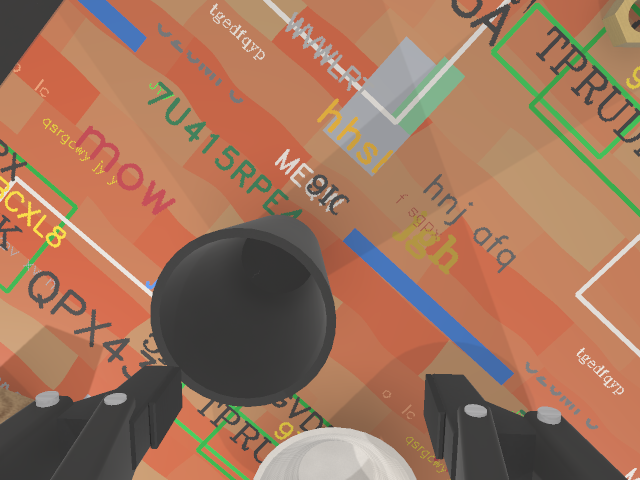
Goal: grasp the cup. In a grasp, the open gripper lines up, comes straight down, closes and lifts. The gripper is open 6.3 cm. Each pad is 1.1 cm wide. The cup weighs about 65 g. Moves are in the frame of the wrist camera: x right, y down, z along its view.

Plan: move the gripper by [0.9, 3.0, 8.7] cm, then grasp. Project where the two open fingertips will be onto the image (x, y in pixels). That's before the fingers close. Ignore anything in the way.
[255, 400] and [404, 405]

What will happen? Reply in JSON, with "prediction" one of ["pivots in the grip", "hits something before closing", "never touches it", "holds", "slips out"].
{"prediction": "never touches it"}
